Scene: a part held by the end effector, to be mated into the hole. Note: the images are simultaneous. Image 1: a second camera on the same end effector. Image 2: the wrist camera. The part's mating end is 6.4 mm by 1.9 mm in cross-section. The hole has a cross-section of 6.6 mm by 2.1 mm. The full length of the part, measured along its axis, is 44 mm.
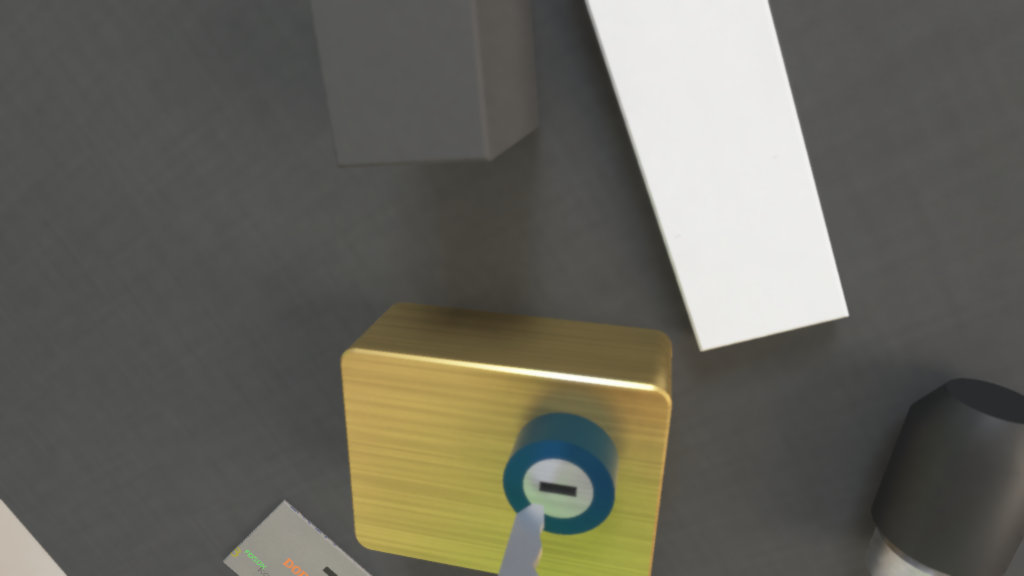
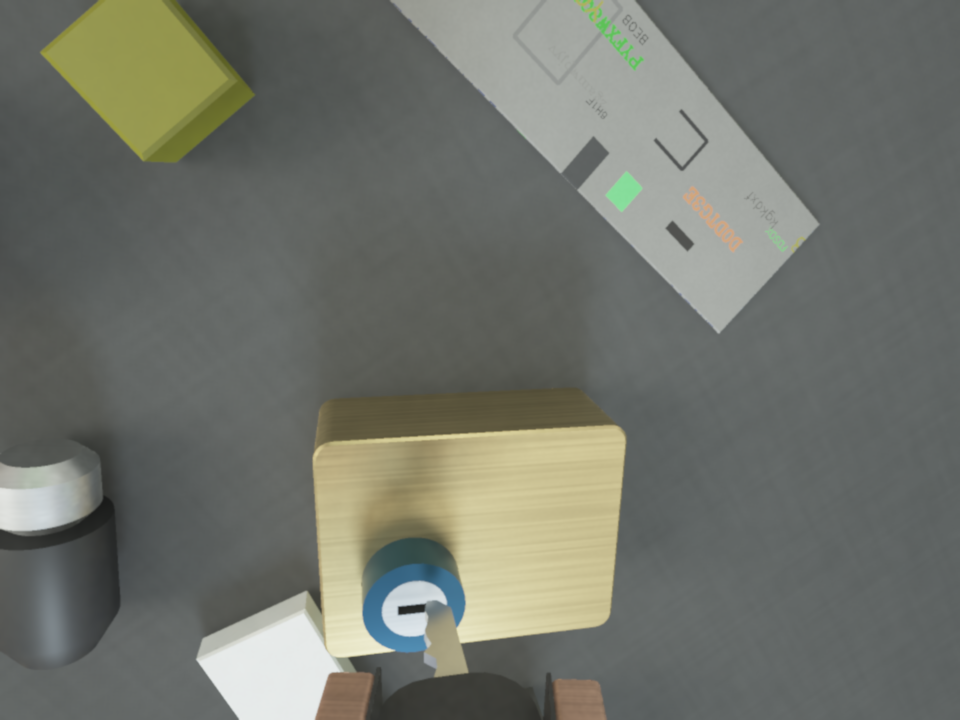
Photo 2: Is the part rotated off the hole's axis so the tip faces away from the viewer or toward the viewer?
Away

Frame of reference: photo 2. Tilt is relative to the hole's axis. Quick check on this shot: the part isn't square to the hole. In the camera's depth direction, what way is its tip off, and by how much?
Away from the camera, 5°

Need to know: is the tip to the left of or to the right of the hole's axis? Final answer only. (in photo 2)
Right

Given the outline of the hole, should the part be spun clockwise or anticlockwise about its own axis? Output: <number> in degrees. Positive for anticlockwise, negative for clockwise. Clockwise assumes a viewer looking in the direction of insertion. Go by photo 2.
0

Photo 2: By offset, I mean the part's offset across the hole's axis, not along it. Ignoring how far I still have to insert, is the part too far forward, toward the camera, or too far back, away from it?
It's too far forward.
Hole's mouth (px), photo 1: (557,488)
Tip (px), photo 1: (538,508)
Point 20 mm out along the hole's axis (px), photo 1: (536,573)
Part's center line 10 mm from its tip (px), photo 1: (526,553)
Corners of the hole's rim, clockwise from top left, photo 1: (539,480), (576,486), (576,496), (539,490)
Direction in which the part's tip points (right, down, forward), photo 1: [0.23, -0.44, 0.87]
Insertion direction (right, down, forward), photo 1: [0.23, -0.35, 0.91]
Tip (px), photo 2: (431,604)
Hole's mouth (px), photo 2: (414,608)
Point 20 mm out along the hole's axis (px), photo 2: (426,689)
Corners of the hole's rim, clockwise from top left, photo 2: (397,606), (431,602), (431,611), (397,615)
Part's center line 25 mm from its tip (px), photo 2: (452,699)
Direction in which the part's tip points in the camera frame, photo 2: [-0.19, -0.19, 0.96]
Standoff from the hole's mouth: 3 mm
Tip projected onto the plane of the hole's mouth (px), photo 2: (429,595)
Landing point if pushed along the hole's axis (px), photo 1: (540,498)
